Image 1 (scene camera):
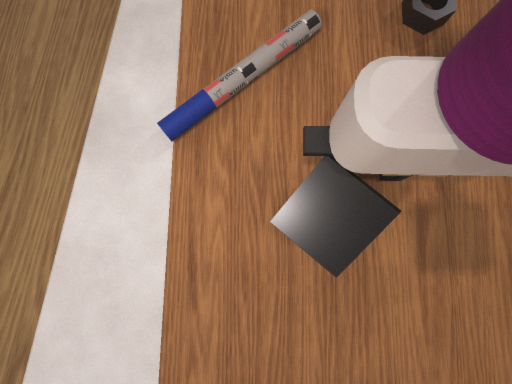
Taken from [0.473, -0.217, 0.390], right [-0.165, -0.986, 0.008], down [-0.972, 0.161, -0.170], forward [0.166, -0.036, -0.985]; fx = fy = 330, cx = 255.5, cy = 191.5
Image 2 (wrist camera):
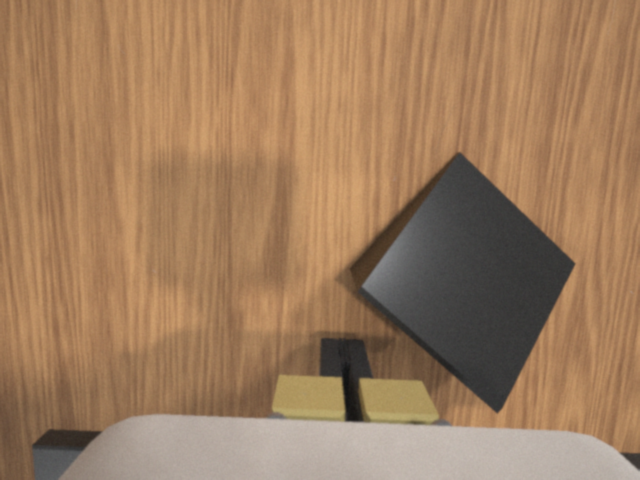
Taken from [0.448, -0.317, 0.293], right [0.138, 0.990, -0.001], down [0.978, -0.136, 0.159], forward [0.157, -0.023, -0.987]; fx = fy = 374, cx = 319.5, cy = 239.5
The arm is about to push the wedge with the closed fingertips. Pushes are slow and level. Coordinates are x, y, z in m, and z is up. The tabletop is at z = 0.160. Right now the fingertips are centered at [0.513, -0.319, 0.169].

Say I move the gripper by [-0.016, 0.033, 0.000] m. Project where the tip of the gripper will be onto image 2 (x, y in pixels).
[429, 310]

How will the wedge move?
It slides along with almost no turn.

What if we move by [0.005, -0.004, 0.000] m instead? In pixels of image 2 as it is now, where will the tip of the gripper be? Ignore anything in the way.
[330, 378]

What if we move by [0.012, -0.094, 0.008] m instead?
[74, 442]

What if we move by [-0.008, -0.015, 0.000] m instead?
[294, 349]

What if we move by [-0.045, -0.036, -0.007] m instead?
[222, 251]
